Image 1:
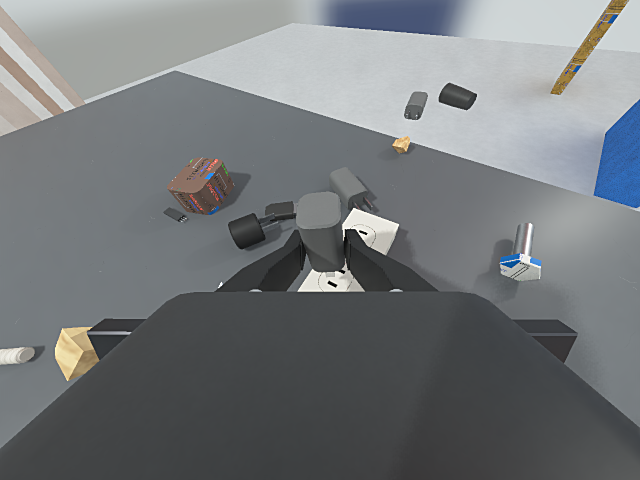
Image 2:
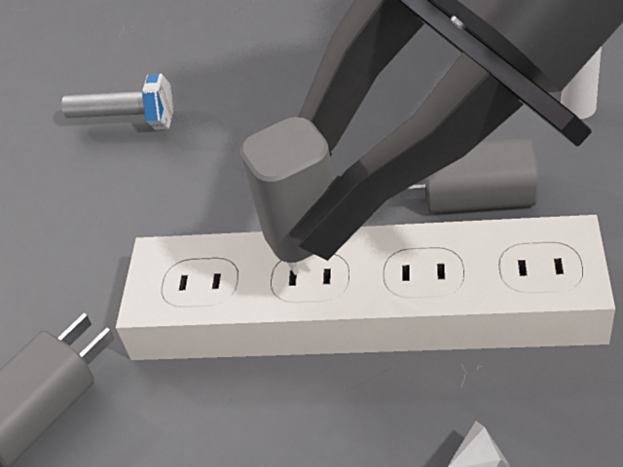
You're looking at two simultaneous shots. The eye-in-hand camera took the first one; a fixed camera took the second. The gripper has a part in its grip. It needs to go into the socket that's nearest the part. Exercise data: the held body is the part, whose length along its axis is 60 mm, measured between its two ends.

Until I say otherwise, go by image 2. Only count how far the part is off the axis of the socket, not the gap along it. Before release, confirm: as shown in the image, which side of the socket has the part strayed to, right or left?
Right
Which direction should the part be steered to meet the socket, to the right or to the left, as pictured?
It should be steered to the left.
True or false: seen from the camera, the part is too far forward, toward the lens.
True
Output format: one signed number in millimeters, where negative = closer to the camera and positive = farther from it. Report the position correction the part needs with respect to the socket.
3.9
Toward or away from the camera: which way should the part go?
Away from the camera
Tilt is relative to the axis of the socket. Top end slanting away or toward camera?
toward
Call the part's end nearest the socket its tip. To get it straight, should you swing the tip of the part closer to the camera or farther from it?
closer
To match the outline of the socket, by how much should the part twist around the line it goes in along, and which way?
Clockwise, 30°.
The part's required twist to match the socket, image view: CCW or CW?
CW
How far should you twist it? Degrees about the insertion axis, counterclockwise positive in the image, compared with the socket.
-30
